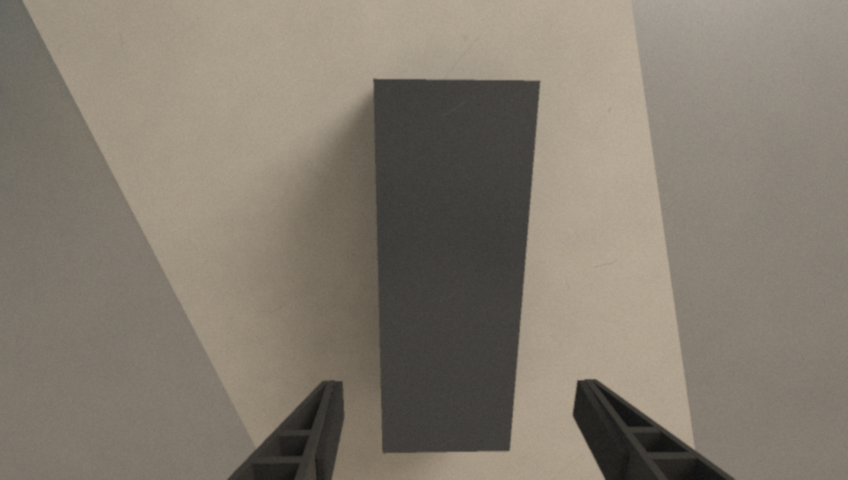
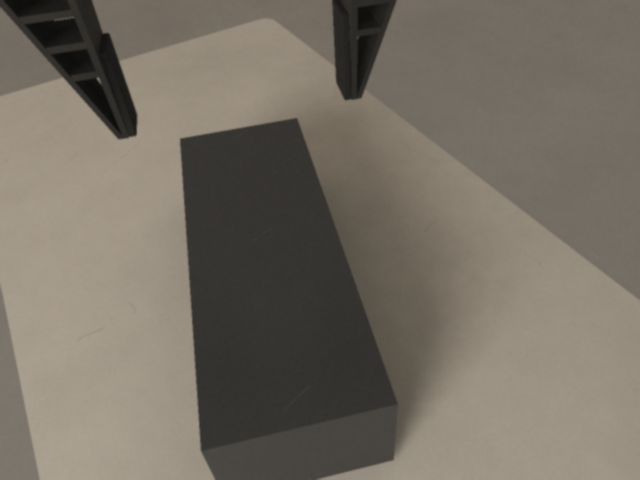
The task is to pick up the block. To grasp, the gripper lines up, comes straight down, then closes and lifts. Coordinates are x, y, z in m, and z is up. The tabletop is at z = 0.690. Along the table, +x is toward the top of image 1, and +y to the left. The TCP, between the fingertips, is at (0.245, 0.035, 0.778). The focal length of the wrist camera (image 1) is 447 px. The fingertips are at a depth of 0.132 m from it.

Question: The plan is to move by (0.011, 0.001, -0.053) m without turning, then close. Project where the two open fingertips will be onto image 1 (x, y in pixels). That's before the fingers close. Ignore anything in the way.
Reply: (358, 291) and (528, 291)

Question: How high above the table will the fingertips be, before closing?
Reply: 0.035 m

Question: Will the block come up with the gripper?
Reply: Yes.

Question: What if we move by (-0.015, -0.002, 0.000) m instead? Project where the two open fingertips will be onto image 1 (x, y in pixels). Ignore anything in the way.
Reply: (352, 440) and (574, 438)

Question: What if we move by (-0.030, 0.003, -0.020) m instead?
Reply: (347, 434) and (537, 432)

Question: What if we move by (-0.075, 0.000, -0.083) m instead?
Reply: (374, 417) and (504, 416)

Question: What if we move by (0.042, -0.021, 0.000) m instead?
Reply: (413, 263) and (665, 264)
